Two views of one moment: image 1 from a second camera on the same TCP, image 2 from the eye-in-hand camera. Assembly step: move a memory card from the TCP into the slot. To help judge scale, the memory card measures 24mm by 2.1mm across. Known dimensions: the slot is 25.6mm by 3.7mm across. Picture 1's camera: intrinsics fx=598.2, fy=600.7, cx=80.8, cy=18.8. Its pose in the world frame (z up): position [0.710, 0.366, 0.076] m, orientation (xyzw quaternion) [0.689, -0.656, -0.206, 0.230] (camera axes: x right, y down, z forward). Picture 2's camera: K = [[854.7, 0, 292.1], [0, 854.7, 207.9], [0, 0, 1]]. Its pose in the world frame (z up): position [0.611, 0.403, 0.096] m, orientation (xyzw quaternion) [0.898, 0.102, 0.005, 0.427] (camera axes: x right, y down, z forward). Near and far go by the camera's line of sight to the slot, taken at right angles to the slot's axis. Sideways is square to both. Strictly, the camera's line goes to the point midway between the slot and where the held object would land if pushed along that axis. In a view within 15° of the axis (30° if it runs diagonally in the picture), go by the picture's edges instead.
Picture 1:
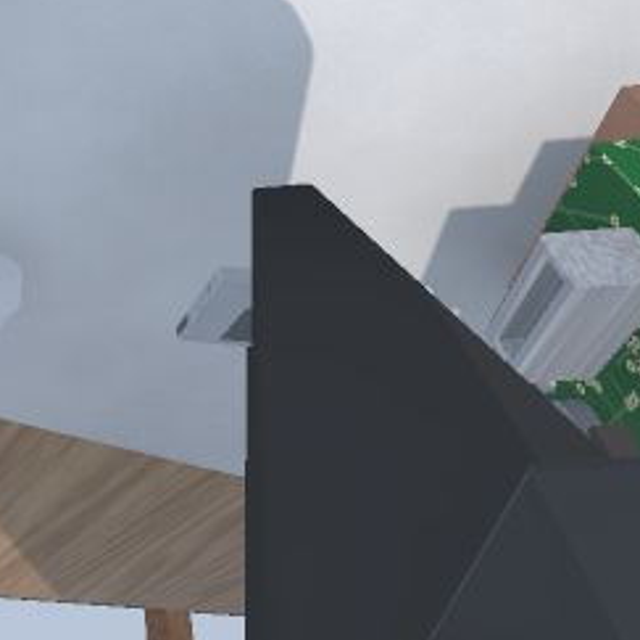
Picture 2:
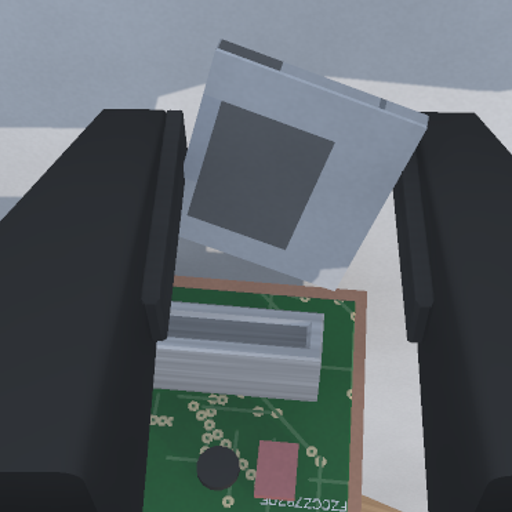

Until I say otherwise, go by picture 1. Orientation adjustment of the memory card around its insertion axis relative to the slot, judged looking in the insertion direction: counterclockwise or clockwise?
counterclockwise

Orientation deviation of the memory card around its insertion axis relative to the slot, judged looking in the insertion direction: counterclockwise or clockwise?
clockwise

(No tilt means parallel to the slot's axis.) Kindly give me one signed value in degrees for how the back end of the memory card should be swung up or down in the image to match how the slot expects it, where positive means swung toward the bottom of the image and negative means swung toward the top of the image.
+8°

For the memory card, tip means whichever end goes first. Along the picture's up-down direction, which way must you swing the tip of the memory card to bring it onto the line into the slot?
Upward

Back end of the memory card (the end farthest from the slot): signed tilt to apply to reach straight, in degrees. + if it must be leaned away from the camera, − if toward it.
12°

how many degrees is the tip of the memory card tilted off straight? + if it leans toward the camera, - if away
-12°

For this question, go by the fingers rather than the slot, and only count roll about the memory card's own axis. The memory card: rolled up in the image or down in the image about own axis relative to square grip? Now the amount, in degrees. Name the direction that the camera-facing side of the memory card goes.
12 deg down

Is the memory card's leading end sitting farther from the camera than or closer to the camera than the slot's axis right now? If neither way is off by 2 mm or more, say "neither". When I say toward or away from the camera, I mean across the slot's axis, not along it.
closer

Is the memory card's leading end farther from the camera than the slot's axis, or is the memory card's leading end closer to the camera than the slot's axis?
closer
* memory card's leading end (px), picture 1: (393, 325)
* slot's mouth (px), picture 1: (524, 313)
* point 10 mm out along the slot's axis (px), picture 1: (462, 317)
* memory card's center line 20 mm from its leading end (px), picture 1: (271, 313)
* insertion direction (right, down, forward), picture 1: [0.99, -0.10, -0.05]
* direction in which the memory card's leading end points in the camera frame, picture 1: [0.99, 0.13, 0.07]
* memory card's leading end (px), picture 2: (251, 256)
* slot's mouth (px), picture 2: (225, 327)
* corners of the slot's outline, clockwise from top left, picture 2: (147, 311), (307, 324), (306, 344), (142, 331)
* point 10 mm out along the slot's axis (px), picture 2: (223, 292)
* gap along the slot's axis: 23.3 mm
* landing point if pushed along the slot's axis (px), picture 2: (253, 345)
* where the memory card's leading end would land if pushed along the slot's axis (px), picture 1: (545, 314)

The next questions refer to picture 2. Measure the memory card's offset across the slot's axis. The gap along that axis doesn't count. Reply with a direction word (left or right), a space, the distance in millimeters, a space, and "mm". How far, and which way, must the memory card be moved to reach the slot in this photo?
left 4.2 mm

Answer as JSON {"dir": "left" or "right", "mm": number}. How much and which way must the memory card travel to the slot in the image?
{"dir": "left", "mm": 4.2}

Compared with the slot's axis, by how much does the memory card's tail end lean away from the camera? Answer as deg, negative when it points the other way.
0
